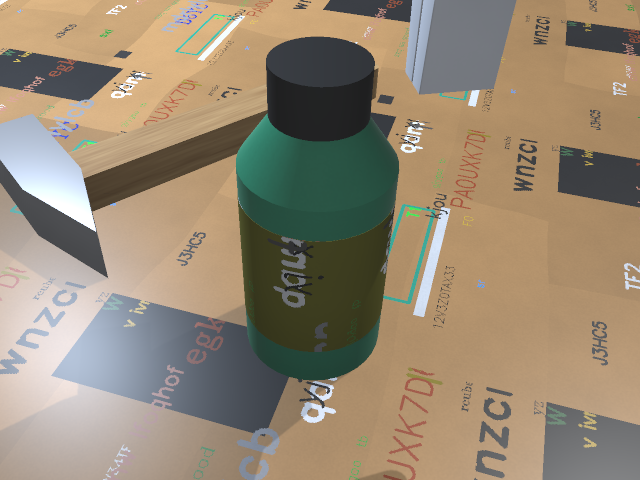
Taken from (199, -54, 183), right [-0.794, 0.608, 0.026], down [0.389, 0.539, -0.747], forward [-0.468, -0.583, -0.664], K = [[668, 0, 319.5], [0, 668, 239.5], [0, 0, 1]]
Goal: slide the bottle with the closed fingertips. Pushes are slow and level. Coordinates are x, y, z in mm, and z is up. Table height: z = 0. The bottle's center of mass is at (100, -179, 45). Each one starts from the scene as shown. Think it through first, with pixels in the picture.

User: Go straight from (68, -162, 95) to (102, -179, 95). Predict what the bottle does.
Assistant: Center of mass: (315, 233)
Path: (448, 79) to (312, 90)
The push is 95 mm up, and the edge of the base is 23 mm past the center of mass.
Tipping takes table friction over about 0.2, and most tables have more.
Answer: It starts to tip over.

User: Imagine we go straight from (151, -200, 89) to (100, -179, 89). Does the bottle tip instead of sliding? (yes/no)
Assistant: Center of mass: (315, 233)
Path: (107, 134) to (320, 110)
The push is 89 mm up, and the edge of the base is 23 mm past the center of mass.
Tipping takes table friction over about 0.3, and most tables have more.
Answer: yes
